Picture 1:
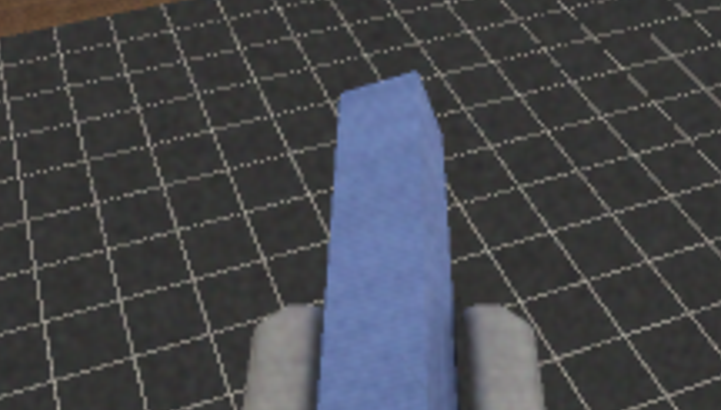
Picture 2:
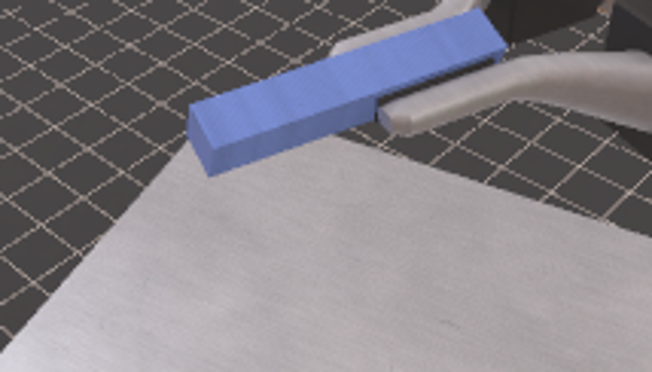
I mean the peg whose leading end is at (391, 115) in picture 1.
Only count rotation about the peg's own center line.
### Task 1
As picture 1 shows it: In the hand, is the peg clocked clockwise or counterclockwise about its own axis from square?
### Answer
counterclockwise

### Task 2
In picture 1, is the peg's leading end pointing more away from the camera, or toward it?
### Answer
away

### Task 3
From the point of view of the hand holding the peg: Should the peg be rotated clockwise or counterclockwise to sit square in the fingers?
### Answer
clockwise
